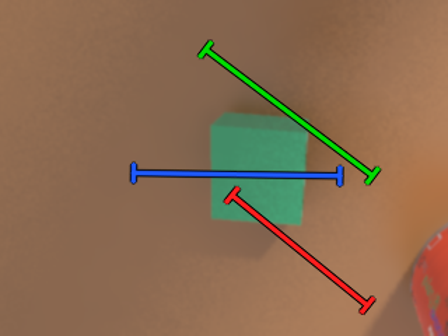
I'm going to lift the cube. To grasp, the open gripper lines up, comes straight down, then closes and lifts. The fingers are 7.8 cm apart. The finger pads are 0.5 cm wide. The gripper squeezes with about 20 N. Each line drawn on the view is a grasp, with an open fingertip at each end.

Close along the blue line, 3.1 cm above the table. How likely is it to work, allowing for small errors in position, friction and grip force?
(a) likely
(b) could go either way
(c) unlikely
a
